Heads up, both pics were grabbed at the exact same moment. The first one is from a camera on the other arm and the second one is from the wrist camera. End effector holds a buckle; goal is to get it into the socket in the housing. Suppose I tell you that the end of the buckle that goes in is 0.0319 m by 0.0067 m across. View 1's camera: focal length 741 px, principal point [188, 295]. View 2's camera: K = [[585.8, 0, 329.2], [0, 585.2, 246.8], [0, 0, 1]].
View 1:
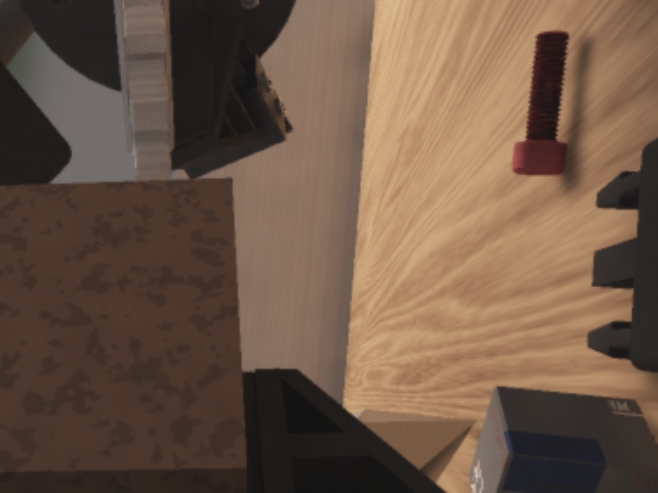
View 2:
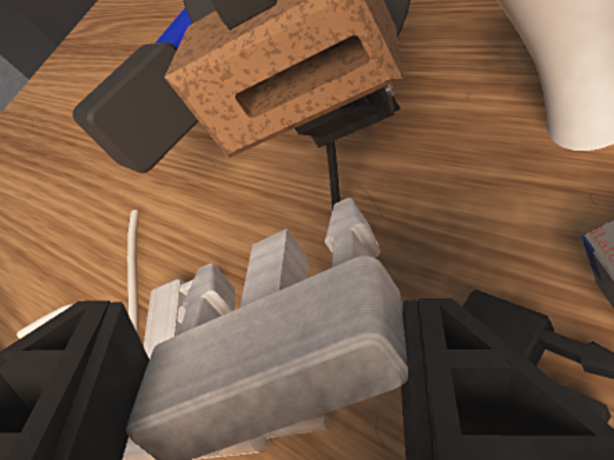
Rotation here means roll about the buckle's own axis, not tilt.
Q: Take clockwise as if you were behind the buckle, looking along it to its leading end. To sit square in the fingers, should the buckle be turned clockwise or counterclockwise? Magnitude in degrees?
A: clockwise, 28°
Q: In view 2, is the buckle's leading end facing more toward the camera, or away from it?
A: away
